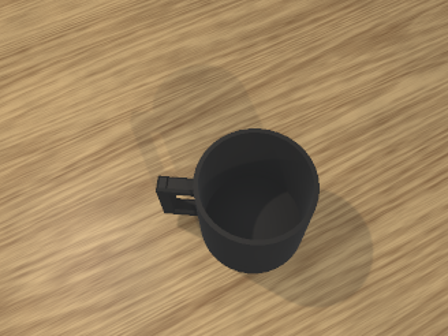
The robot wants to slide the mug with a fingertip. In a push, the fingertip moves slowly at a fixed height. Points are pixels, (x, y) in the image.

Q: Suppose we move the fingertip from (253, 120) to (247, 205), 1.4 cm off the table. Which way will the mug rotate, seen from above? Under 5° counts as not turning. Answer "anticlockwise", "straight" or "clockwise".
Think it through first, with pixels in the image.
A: In the image, it goes mostly down.
The center of mass is at (246, 207). Projected to the push's height, it's at (245, 215).
The push's line passes through the center of mass.
Pushing down, through the center of mass, slides it with almost no turn.
Answer: straight
